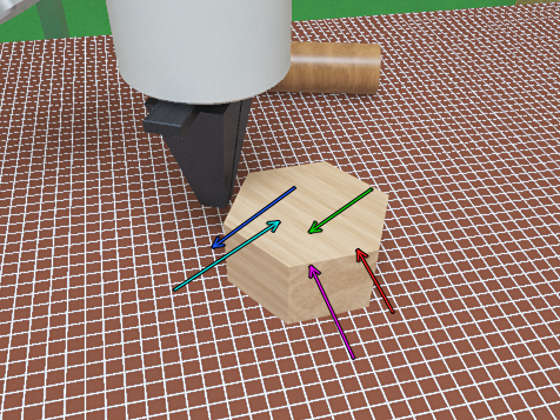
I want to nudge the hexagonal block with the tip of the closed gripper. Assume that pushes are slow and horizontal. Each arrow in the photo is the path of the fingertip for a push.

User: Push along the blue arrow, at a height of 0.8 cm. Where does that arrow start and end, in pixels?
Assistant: From [294, 187] to [213, 246]

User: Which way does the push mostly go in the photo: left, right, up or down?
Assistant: left

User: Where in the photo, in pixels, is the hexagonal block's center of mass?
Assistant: [307, 238]

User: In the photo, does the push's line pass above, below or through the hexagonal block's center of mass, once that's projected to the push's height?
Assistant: Above it

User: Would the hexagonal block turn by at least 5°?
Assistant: Yes
